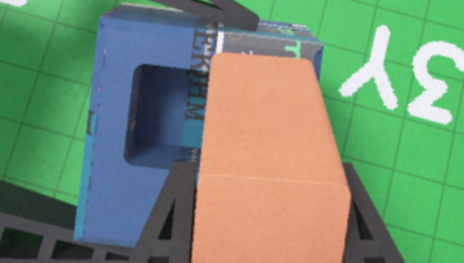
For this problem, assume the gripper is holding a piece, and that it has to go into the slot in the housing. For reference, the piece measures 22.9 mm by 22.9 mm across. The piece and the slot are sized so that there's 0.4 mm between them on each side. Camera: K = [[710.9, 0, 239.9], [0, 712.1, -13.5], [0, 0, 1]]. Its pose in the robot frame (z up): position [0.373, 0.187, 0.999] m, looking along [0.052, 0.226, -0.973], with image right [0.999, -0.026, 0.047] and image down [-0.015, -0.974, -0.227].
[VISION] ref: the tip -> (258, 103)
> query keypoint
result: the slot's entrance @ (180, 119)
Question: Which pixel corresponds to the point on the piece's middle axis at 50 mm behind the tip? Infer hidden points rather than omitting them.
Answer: (267, 230)
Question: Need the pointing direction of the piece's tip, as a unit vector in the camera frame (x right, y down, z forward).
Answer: [0.00, -0.24, 0.97]
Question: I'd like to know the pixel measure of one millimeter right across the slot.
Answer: 4.4
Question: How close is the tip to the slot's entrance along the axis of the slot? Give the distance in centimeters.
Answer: Can't tell exactly when looking along the axis: roughly 0 to 1.2 cm. A side view would help.
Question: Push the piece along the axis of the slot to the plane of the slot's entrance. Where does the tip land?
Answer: (257, 101)
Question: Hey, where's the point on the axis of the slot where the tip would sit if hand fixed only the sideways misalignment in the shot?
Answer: (179, 122)
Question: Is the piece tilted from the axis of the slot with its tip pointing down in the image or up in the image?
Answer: up
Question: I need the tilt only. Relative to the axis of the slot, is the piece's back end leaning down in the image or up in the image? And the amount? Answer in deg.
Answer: down, 11°
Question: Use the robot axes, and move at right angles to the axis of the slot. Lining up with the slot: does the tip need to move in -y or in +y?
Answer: -y
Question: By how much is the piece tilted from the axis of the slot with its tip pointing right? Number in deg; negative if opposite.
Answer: 2
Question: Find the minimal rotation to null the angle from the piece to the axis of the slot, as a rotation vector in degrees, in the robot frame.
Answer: [-11, 2, 0]
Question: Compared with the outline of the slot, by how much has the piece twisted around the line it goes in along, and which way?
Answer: Anticlockwise, 2°.
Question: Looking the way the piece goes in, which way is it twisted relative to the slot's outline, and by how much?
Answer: Counterclockwise, 2°
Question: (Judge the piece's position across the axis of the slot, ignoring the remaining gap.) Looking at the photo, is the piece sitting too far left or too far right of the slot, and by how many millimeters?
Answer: Too far right, 18 mm
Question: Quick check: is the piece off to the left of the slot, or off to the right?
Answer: It's off to the right.
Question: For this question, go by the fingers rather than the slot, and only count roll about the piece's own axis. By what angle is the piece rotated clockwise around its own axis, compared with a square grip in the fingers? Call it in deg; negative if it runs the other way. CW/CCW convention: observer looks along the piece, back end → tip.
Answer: 5
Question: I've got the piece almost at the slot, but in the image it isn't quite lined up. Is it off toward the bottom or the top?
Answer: top
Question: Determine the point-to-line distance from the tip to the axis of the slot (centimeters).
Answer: 1.8 cm
